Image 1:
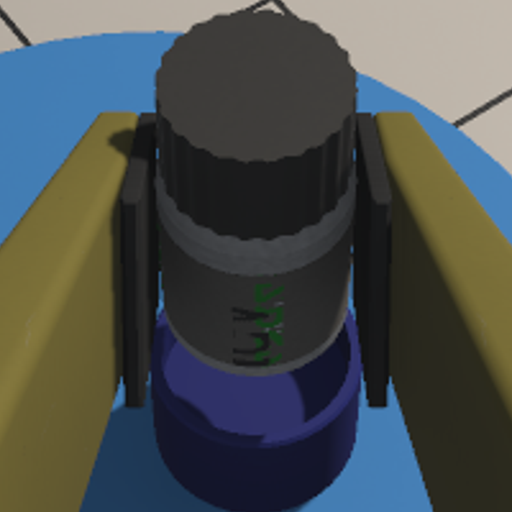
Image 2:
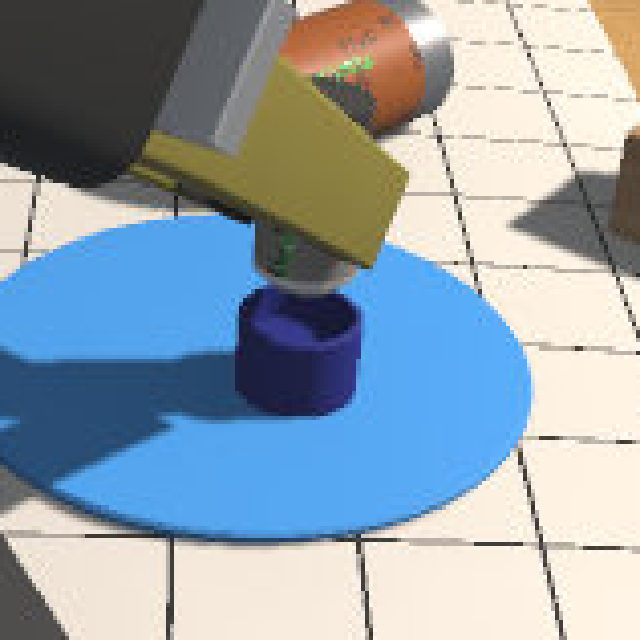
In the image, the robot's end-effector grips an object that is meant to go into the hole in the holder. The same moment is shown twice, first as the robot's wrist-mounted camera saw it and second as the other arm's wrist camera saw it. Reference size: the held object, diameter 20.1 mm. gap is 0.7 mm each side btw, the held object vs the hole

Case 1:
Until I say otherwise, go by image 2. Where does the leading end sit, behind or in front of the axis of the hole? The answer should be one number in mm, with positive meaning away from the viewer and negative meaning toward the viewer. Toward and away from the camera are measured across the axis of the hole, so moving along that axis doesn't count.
0.2
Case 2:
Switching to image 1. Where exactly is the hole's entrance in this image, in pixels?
(255, 349)
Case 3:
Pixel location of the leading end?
(255, 307)
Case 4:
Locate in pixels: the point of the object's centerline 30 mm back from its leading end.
(256, 132)
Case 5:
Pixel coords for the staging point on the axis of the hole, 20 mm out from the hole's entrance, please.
(255, 250)
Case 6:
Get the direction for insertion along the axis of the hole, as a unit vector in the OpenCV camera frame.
[0.00, 0.62, 0.78]
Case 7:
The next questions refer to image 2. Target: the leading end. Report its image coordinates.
(304, 274)
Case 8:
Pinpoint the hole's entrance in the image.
(300, 313)
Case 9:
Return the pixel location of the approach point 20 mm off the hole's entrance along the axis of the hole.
(308, 223)
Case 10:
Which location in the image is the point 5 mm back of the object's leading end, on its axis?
(306, 251)
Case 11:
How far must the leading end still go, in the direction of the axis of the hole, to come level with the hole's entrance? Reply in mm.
8.6 mm
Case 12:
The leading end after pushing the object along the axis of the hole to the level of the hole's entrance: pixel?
(301, 312)
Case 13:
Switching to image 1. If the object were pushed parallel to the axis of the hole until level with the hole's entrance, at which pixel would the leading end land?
(255, 347)
